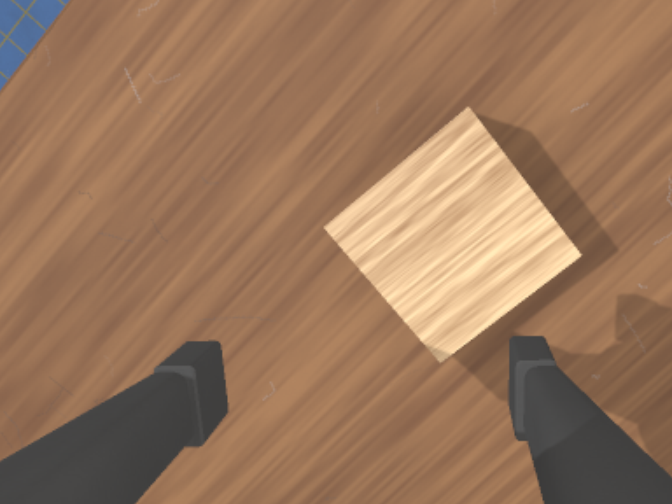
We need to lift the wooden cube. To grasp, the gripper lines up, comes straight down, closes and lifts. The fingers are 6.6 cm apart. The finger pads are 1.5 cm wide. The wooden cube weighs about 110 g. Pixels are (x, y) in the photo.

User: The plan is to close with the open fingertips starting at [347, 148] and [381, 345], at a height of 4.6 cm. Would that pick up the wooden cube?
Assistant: No.
